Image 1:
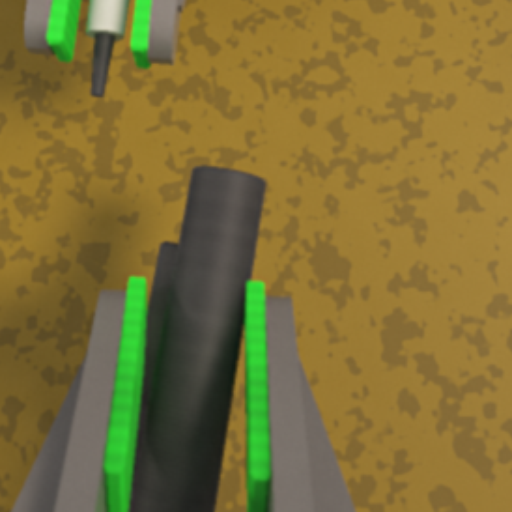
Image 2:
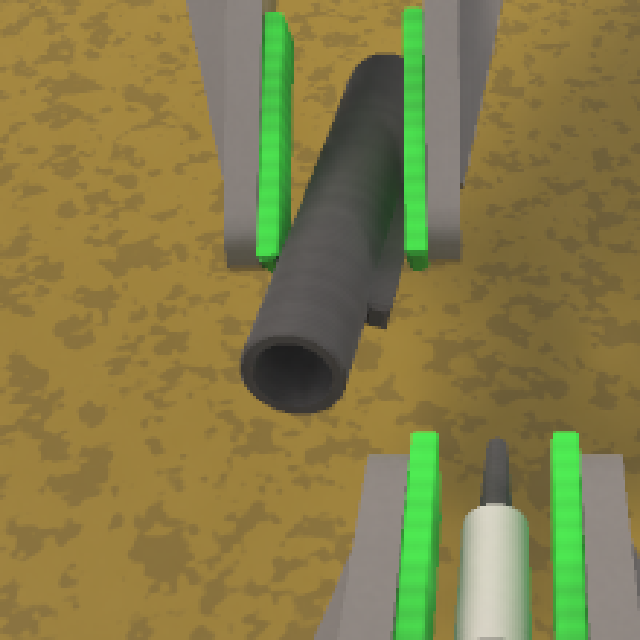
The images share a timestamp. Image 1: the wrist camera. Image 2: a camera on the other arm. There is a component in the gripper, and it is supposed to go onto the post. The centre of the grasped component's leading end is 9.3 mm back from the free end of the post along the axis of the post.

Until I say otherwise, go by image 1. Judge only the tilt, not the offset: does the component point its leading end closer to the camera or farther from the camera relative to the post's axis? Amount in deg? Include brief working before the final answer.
If it were straight, the component would be seen about 81° from end-on
It's seen about 81° from end-on
Its back end leans 81 - 81 = 0°
Answer: 0 degrees
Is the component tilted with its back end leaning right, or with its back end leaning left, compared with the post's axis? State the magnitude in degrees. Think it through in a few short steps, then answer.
Leading end at (229, 174)
30 mm back along its center line: (188, 411)
If it were straight, that would be at (211, 414)
The difference has a component of 22.6 px left
At about 7.91 px/mm, that's 22.6 / 7.91 = 2.9 mm
Its back end leans asin(2.9 / 30) = 6° that way, so its leading end points right
Answer: 6 degrees left
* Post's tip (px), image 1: (97, 95)
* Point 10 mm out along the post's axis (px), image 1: (87, 166)
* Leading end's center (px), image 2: (292, 375)
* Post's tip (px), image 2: (497, 446)
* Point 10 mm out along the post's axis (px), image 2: (498, 365)
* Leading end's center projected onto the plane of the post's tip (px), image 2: (277, 450)
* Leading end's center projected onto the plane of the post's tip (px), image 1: (234, 108)
